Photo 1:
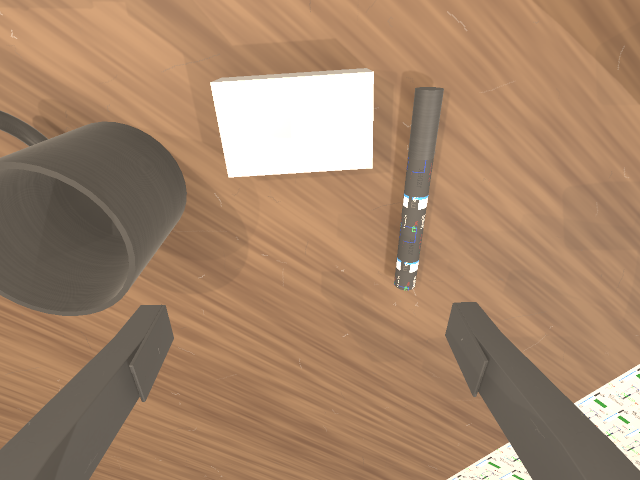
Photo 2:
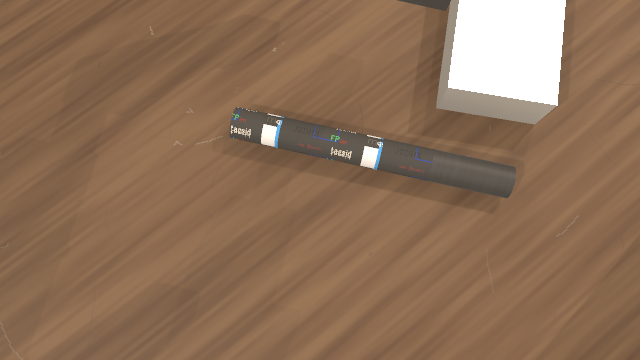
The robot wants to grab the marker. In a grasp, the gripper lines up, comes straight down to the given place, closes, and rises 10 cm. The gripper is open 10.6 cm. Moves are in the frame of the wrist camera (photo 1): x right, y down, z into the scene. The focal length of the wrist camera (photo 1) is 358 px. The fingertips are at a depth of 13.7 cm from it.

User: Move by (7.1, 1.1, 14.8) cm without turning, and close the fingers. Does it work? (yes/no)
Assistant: no

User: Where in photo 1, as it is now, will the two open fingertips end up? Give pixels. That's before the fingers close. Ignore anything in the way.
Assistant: (338, 293) and (470, 292)

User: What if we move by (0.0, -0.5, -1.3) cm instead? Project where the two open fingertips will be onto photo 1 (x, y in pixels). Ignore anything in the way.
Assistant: (154, 316) and (462, 313)

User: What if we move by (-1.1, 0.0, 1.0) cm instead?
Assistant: (154, 316) and (413, 313)

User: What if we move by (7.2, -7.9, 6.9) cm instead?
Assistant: (347, 155) and (530, 156)

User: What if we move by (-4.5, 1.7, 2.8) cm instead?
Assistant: (96, 346) and (329, 343)

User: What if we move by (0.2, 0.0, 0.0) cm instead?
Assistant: (176, 321) and (454, 319)

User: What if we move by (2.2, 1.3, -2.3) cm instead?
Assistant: (211, 379) and (544, 374)

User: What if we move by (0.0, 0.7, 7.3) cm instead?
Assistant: (222, 304) and (403, 303)

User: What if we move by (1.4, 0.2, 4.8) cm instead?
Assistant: (236, 304) and (442, 302)
